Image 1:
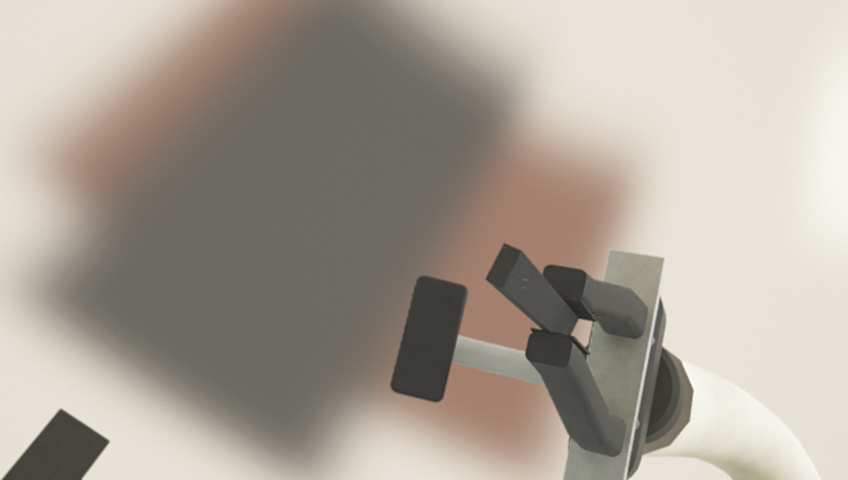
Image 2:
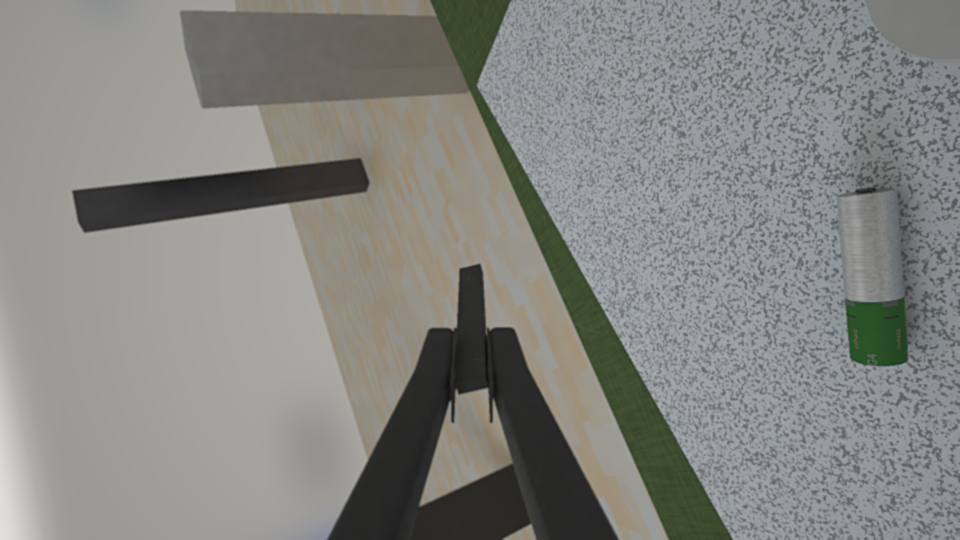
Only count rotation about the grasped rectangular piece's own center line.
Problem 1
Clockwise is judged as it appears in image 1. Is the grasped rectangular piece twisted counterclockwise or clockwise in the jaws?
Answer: Clockwise
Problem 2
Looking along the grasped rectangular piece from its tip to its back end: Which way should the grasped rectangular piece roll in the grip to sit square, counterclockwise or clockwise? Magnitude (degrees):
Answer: 15 deg counterclockwise
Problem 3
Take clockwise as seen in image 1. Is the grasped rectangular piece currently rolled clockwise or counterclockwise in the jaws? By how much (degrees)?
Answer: 15 deg clockwise
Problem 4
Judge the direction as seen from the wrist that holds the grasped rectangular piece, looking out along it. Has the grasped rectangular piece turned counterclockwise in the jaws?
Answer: Yes
